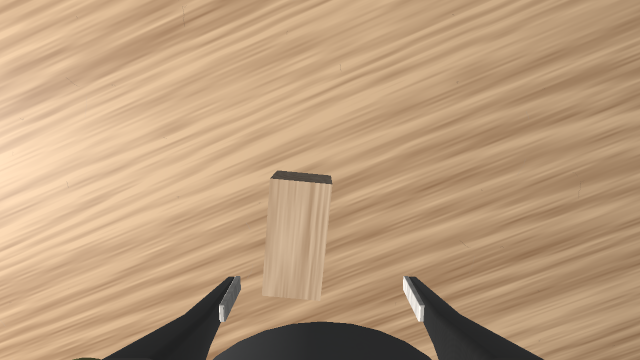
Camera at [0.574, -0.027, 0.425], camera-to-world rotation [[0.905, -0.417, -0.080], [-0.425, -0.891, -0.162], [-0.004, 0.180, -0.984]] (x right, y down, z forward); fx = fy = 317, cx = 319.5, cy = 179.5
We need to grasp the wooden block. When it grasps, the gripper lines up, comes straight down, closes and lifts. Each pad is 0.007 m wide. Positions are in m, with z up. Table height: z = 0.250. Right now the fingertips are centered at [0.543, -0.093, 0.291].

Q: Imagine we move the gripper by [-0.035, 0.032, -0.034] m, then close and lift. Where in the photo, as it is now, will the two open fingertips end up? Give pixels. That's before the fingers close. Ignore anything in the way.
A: [173, 229] and [306, 228]

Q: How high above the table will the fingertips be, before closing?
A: 0.007 m

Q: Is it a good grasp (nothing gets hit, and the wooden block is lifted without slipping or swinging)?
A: No.

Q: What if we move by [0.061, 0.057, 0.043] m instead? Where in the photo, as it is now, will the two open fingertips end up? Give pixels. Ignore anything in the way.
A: [300, 103] and [565, 102]

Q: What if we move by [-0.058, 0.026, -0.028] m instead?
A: [138, 258] and [273, 258]

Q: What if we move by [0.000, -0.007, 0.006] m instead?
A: [245, 303] and [412, 303]
